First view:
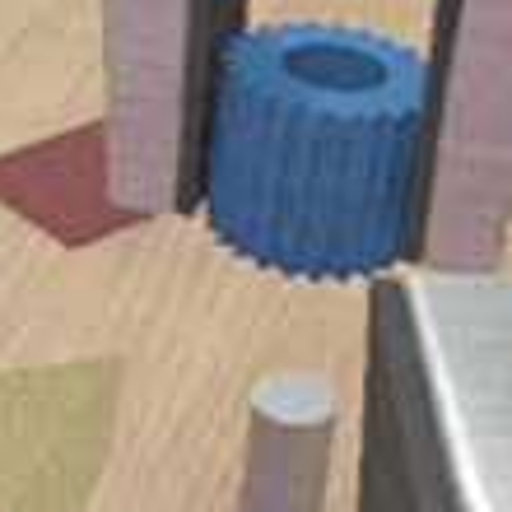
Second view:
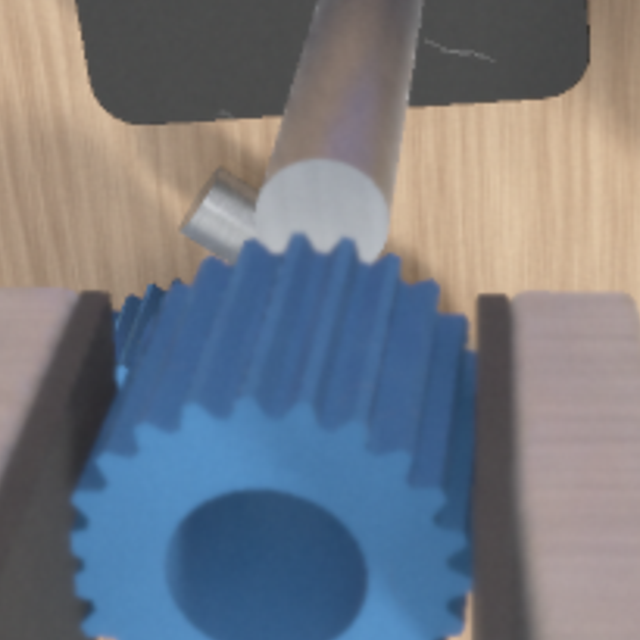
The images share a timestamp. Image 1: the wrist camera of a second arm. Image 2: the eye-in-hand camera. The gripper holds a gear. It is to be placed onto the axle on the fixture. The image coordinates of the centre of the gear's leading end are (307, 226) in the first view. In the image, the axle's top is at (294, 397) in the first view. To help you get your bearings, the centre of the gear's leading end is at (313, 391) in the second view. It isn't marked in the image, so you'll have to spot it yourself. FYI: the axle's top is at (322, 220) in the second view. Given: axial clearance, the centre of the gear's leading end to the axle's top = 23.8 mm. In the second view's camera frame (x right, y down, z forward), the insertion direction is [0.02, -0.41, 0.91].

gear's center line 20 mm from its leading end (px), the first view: (332, 82)
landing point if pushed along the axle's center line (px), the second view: (342, 247)
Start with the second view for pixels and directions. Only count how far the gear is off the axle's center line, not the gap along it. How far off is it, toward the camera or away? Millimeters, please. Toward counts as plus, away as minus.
-2.1 mm
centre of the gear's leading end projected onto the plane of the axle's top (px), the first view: (287, 383)
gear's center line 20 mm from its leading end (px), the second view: (271, 554)
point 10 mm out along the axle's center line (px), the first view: (302, 332)
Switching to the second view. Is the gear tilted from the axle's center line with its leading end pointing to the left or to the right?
right
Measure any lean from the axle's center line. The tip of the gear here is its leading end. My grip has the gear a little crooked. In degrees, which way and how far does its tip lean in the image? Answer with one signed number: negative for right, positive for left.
-2°
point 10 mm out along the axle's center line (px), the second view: (309, 274)
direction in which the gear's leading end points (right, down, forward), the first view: [-0.11, 0.87, 0.49]
